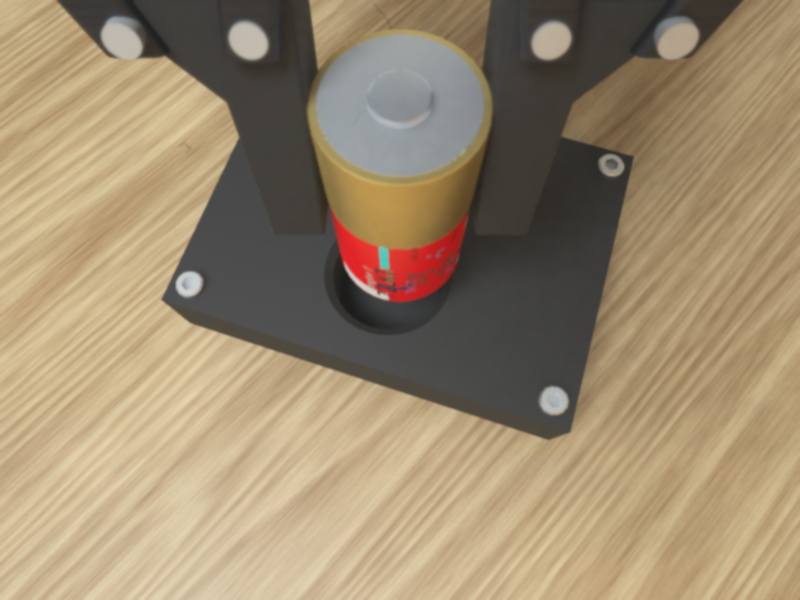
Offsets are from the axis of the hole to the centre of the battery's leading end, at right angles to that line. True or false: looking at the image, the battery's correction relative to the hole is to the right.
False
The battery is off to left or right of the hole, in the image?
Right
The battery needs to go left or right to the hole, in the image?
Left
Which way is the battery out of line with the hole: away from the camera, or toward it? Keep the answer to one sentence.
It is out of line away from the camera.
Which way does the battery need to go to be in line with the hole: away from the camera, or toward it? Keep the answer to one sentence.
It needs to go toward the camera.
